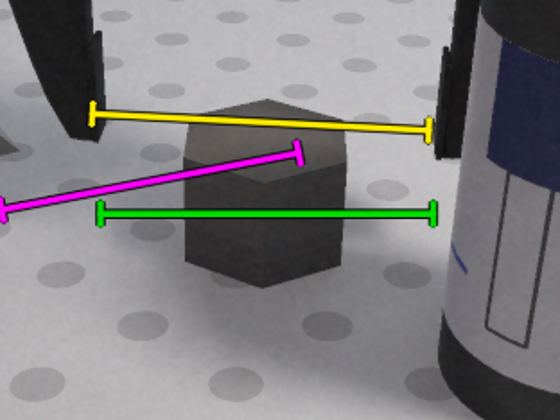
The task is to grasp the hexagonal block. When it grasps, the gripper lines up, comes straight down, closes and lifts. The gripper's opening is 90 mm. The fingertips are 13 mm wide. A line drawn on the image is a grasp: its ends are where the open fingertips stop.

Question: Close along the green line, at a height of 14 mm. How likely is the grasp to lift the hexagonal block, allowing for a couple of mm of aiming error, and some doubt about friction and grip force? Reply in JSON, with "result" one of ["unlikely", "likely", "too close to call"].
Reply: {"result": "likely"}
